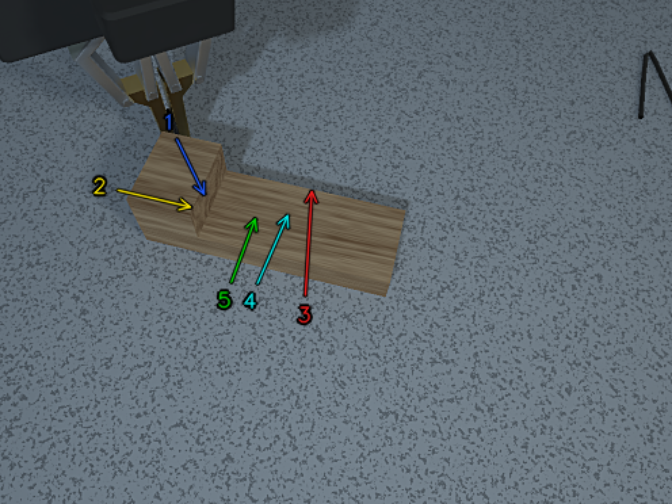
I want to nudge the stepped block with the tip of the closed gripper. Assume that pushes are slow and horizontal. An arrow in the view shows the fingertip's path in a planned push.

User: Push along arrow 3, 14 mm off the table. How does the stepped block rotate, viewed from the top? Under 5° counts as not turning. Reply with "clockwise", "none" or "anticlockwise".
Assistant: anticlockwise

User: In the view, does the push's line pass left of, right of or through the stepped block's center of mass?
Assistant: Right of it

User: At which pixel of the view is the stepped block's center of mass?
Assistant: (252, 215)

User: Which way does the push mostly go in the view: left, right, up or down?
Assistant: up

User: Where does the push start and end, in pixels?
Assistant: From (305, 295) to (311, 191)
